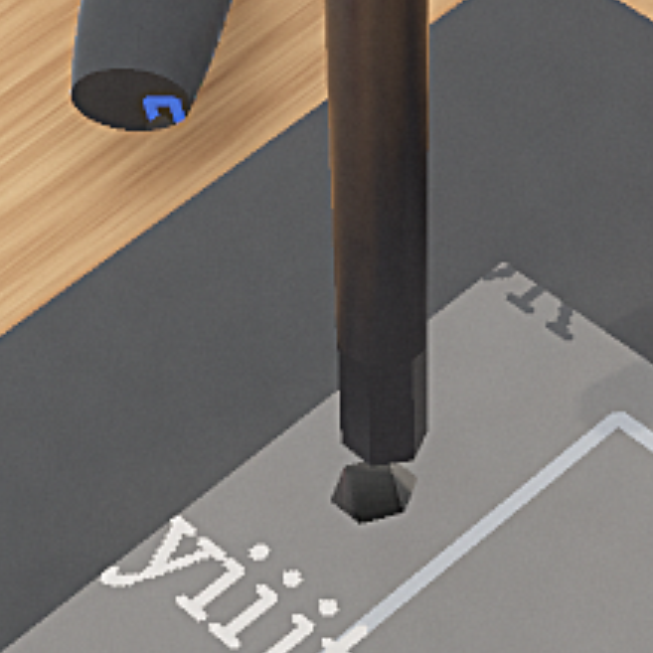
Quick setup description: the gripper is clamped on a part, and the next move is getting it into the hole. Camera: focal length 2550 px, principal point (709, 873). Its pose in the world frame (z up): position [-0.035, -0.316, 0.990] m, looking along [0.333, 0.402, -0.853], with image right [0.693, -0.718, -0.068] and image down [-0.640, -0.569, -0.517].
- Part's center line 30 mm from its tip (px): (378, 90)
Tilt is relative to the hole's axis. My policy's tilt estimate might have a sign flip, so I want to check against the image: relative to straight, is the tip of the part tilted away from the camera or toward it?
The tip is tilted toward the camera.
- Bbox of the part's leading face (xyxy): [343, 413, 425, 469]
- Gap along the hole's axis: 7.9 mm
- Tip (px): (384, 441)
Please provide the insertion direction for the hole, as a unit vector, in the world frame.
[0.00, 0.00, -1.00]
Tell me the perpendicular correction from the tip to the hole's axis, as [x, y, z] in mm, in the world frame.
[0.0, 3.2, 0.0]
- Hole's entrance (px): (374, 489)
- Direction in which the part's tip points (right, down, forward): [-0.09, 0.60, 0.80]
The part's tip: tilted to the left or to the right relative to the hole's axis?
Left
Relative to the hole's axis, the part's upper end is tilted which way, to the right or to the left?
Right
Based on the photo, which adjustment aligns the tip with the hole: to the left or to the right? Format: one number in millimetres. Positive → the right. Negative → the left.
-1.7
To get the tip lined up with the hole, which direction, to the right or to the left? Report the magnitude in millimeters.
Left, 1.7 mm
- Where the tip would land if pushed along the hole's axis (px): (403, 511)
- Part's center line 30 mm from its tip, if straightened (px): (299, 121)
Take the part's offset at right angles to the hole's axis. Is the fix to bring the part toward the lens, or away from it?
Away from the lens, 2.8 mm.
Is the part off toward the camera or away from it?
toward
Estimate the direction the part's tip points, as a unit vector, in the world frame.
[-0.18, 0.04, -0.98]
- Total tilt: 11°
